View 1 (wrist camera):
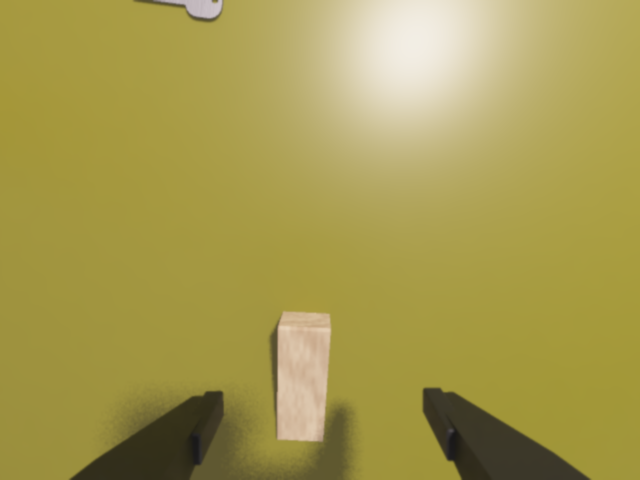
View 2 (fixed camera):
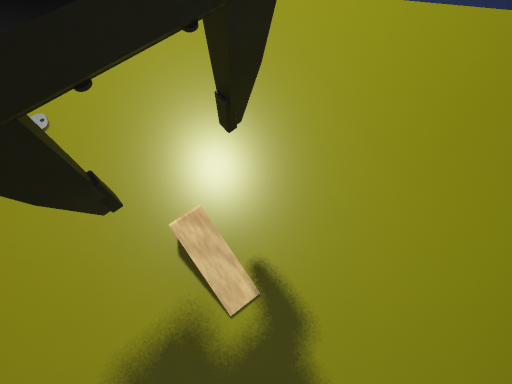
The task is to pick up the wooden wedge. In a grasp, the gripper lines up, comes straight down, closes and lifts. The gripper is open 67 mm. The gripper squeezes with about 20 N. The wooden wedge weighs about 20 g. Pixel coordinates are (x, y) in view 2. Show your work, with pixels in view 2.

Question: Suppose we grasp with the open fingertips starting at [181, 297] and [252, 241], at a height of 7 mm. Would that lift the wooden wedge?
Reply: Way in: clear.
The fingers overlap it by 8 mm from their tips.
Width at the pads: 27 mm
Once gripped, the pads press on it head-on.
Weight: about 20 g
Center of mass: [208, 249], 16 mm horizontally from the middle of where it's gripped
The pads can hold that.
Answer: Yes.
